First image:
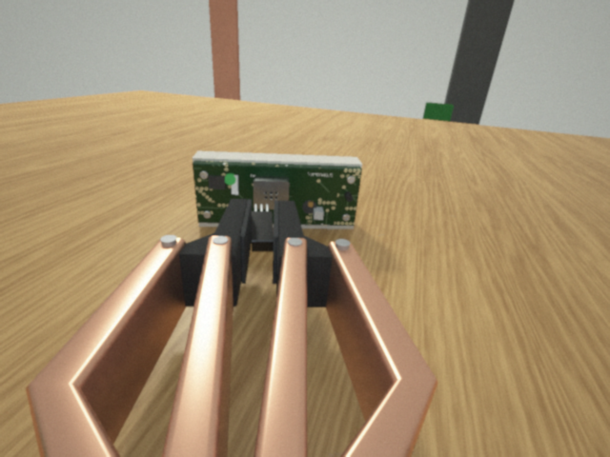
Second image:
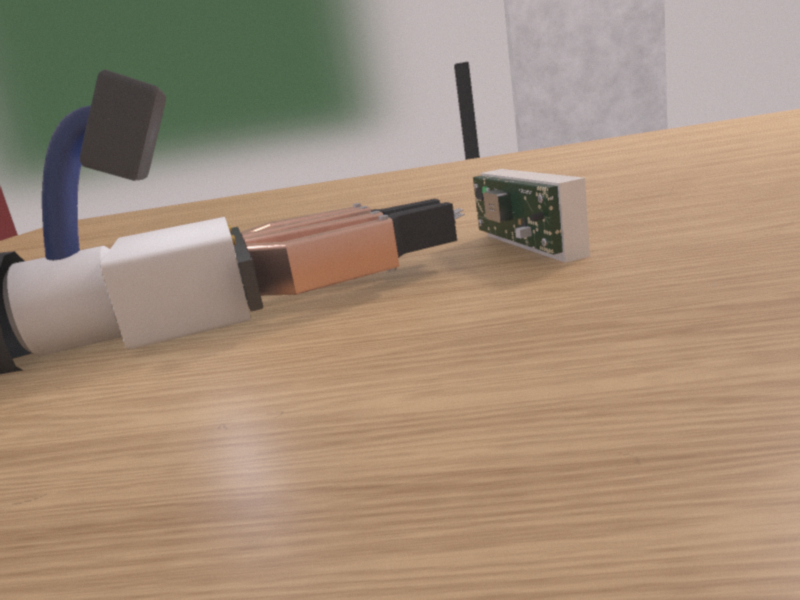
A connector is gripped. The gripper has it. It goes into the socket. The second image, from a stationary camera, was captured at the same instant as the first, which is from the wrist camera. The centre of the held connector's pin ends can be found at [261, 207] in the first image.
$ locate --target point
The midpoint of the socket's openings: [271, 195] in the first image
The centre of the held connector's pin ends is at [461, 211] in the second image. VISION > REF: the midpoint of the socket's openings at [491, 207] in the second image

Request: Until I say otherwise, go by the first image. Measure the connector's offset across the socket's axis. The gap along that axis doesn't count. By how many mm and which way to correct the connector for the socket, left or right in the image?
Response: 4.1 mm right

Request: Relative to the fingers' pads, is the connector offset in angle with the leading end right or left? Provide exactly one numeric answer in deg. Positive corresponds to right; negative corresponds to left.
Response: -4

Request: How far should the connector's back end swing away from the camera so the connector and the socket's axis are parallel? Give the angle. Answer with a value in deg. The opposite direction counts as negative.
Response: -12

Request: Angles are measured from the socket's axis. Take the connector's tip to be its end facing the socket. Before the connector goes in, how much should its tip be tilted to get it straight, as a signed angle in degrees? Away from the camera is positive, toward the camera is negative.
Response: +12°
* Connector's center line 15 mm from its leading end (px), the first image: [262, 228]
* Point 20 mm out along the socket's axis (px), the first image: [270, 212]
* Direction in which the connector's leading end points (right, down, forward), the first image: [-0.12, -0.63, 0.76]
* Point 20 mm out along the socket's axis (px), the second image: [457, 214]
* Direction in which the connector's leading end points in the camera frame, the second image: [0.87, -0.44, 0.23]
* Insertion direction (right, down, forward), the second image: [0.94, -0.23, 0.25]
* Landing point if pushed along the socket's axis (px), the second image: [488, 205]
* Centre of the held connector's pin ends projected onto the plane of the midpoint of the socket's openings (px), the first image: [262, 194]

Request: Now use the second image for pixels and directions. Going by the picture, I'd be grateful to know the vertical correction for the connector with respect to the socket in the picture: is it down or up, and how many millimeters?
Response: Down, 1.2 mm
